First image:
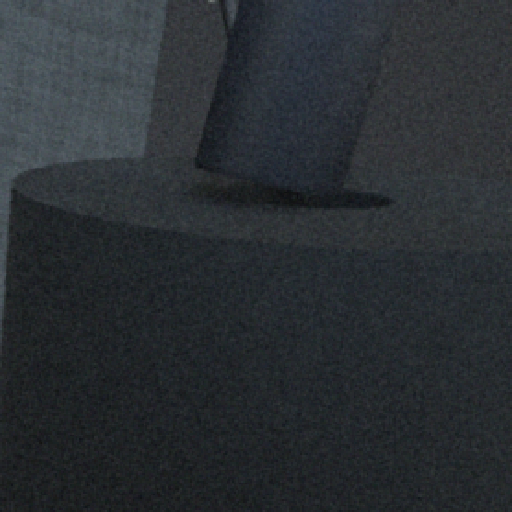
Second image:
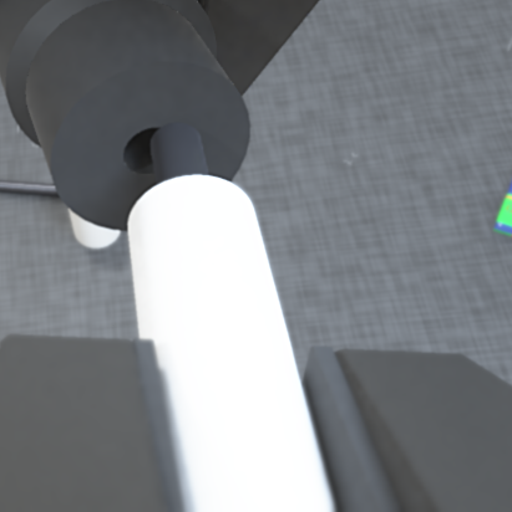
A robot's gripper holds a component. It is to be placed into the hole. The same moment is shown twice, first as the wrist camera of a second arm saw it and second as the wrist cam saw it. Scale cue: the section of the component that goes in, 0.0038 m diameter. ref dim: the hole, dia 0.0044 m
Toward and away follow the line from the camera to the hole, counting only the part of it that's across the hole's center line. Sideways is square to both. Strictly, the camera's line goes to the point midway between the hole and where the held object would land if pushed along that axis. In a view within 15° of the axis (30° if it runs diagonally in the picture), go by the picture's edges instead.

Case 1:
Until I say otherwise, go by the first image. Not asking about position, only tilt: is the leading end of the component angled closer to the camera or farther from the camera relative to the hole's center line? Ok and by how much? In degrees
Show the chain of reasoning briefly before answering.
If it were straight, the component would be seen about 82° from end-on
It's seen about 89° from end-on
Its back end leans 89 - 82 = 7° farther from the camera, so its leading end points closer to the camera
Answer: 7 deg closer
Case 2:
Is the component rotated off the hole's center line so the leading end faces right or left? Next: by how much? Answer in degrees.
9 deg left
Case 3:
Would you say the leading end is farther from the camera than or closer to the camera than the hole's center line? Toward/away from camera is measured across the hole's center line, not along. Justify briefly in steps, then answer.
The first image: leading end at (265, 183), hole at (304, 195)
The second image: leading end at (175, 141), hole at (151, 151)
Let g be the gap along the axis, d the offset away from the first image's camera, and s the offset to the right in the first image
s ≈ -1.0 mm
In the first image it looks 0.2 mm out along the axis: 0.99 g + 0.14 d = 0.2
In the second image it looks 2.0 mm across the axis (right is positive): -0.79 d - 0.61 s = 2.0
Solving: g = 0.5 mm, d = -1.8 mm
Answer: Closer
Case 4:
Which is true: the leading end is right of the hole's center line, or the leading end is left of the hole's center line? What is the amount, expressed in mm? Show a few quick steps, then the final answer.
Leading end at (265, 183), hole at (304, 195)
Gap along the axis ≈ 0.5 mm
Pushed straight in, it lands at (262, 201)
Its miss has a component of 41.0 px left
Scale that way ≈ 39.05 px/mm
Offset = 41.0 / 39.05 = 1.0 mm
Answer: 1.0 mm left
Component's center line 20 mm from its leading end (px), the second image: (212, 341)
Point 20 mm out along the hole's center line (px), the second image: (245, 339)
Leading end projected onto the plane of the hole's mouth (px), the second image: (173, 138)
